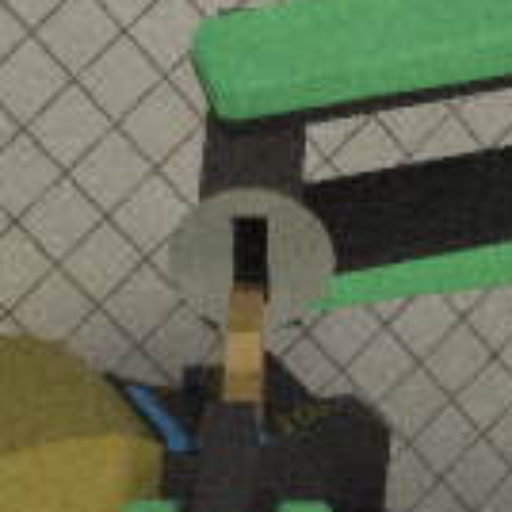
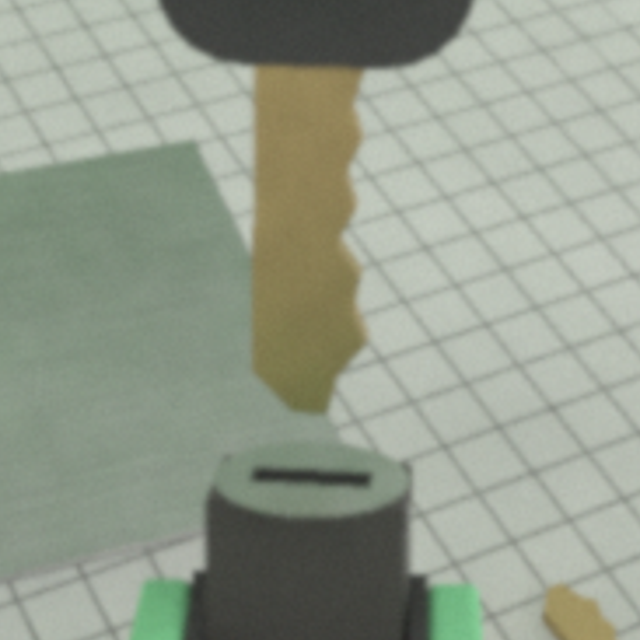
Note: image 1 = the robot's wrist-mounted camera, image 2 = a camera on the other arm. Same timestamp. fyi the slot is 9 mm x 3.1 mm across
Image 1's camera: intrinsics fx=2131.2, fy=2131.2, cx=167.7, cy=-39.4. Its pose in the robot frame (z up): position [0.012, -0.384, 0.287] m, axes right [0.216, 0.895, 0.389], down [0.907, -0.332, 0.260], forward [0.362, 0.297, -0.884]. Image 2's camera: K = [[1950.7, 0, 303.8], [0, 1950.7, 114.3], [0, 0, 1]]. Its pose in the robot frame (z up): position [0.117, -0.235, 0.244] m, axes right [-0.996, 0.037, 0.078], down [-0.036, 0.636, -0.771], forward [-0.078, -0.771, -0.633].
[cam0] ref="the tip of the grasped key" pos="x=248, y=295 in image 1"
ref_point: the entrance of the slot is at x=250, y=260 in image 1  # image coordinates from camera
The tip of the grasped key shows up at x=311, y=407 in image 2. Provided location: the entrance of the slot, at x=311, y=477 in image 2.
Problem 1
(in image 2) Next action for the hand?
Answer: It's lined up and straight, so push it straight in.
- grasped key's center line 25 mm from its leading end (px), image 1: x=236, y=485
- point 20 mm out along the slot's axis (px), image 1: x=242, y=399
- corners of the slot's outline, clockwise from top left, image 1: x=231, y=216, x=267, y=216, x=269, y=303, x=234, y=303
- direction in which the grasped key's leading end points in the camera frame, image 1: [0.07, -0.42, 0.90]
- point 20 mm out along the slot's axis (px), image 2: x=313, y=217
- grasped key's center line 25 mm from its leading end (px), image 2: x=315, y=75
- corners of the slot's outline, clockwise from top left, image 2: x=254, y=466, x=373, y=472, x=369, y=488, x=248, y=482
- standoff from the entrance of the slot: 5.5 mm
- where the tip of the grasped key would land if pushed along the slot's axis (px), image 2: x=311, y=477
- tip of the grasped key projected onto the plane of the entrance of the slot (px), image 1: x=250, y=260
